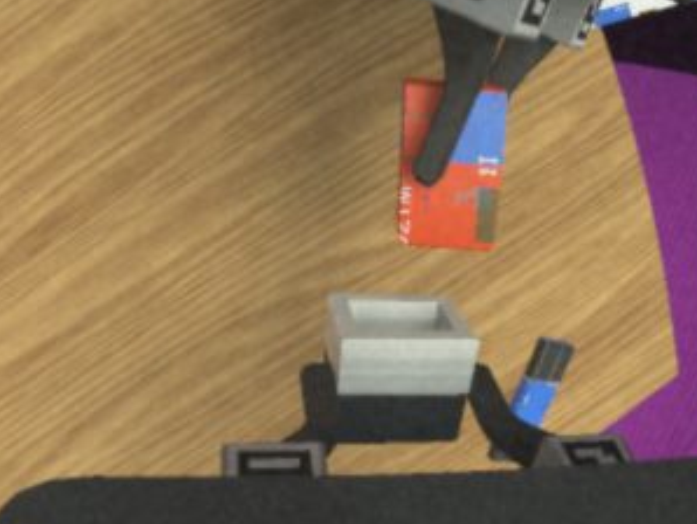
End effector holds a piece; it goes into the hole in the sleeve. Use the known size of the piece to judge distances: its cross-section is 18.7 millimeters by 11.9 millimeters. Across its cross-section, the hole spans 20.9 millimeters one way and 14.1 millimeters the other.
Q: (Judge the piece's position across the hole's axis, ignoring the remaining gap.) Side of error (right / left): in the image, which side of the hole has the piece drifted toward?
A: Right

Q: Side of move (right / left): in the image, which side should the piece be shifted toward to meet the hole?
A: Left

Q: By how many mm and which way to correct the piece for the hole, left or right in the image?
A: 6.6 mm left
